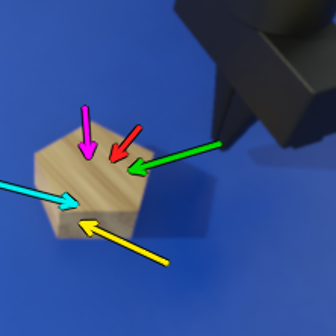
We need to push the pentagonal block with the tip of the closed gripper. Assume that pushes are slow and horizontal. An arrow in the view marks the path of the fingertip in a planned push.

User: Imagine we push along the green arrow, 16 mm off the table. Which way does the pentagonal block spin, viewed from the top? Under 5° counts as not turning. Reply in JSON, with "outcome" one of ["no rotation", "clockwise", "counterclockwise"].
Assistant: {"outcome": "no rotation"}
